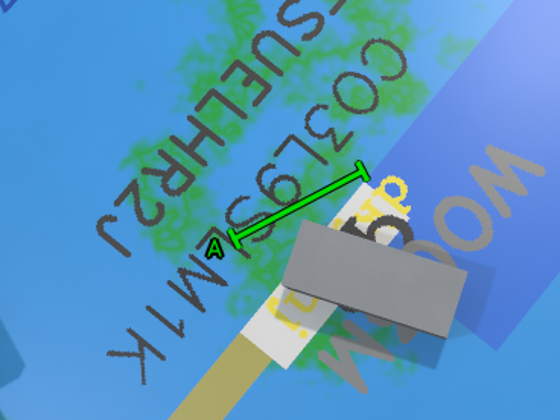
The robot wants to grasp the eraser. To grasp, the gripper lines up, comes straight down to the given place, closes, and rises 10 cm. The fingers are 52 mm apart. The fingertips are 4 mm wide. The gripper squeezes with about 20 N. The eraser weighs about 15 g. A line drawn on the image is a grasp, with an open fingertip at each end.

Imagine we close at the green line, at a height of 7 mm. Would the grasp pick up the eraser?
No.
